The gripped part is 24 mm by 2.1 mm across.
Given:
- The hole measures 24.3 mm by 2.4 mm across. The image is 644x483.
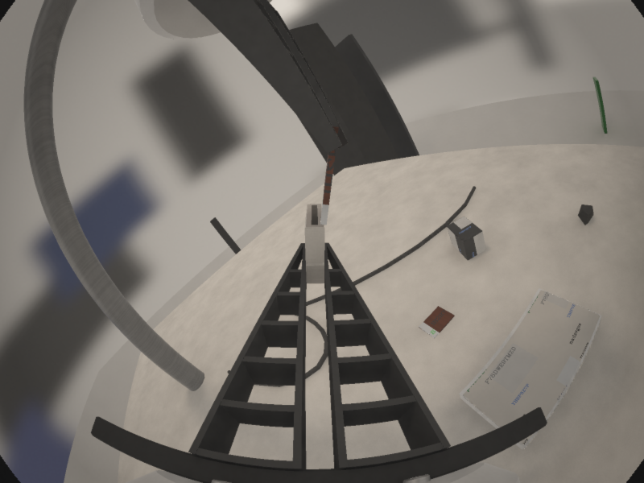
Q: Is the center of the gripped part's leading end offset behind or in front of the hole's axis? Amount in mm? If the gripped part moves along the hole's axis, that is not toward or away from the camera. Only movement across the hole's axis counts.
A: in front, 3.4 mm

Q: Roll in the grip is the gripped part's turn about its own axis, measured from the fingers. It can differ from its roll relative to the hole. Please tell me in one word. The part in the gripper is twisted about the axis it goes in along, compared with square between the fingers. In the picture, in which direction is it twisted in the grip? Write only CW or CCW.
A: CCW

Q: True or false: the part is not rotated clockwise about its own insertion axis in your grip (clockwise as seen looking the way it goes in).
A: True

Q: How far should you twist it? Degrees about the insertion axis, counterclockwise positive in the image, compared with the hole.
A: +3

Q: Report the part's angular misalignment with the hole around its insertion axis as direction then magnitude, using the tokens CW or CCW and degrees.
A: CW 3

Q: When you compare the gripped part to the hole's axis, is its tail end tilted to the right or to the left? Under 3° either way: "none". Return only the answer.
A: right
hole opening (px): [314, 213]
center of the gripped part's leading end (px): [324, 213]
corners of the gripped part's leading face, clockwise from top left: [322, 204], [326, 205], [326, 225], [320, 224]
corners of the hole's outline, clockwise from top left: [311, 204], [317, 204], [318, 224], [311, 225]
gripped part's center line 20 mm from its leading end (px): [330, 161]
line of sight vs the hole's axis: 71°
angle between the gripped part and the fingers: 38°
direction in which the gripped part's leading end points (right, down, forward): [-0.11, 0.91, 0.41]
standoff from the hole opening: 1.1 mm
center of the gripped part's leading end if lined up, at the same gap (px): [314, 211]
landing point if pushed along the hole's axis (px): [323, 216]
